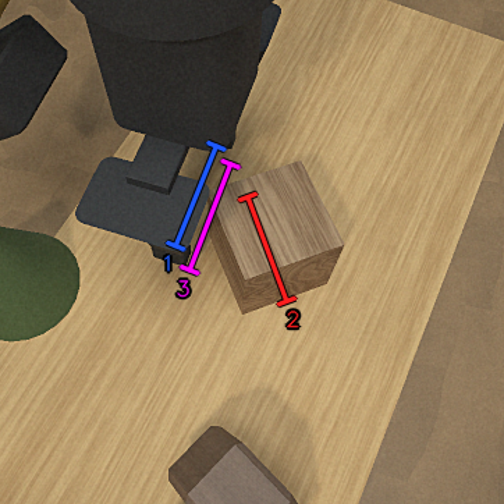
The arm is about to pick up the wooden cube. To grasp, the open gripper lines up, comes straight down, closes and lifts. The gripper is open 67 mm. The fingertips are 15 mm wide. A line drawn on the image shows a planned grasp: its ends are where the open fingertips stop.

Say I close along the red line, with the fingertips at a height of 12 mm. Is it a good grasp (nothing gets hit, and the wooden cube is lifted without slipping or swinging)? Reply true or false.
true
